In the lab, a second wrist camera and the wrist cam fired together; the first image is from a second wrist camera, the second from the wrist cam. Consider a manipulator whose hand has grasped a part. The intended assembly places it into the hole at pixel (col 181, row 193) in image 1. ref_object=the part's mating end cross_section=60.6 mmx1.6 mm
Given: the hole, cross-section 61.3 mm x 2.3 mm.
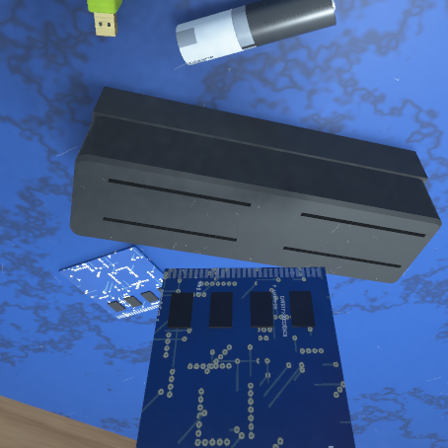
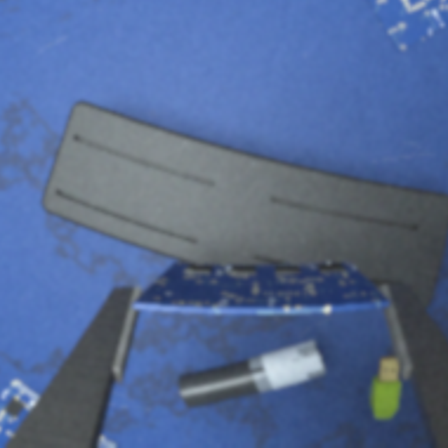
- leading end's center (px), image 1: x=245, y=268
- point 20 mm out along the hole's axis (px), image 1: x=175, y=233
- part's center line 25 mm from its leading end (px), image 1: x=245, y=338
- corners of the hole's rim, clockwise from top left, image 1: x=109, y=178, x=251, y=203, x=249, y=206, x=108, y=182
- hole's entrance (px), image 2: x=329, y=272
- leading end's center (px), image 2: x=261, y=265
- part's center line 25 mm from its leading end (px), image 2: x=261, y=278
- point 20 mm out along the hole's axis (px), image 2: x=335, y=282
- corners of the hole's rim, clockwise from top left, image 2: x=255, y=253, x=403, y=282, x=401, y=287, x=254, y=259
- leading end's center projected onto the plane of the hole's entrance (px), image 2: x=261, y=254
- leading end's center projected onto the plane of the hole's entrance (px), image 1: x=244, y=206
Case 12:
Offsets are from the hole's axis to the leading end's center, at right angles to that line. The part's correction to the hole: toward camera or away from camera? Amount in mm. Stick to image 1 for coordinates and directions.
Toward camera, 6.6 mm.
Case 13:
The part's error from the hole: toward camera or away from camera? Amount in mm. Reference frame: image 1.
Away from camera, 6.6 mm.
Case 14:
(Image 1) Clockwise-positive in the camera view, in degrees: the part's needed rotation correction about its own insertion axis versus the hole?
15.4°
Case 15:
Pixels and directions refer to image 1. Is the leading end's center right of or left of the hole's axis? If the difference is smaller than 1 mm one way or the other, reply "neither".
right
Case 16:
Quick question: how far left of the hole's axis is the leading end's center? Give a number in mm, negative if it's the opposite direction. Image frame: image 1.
-27.4
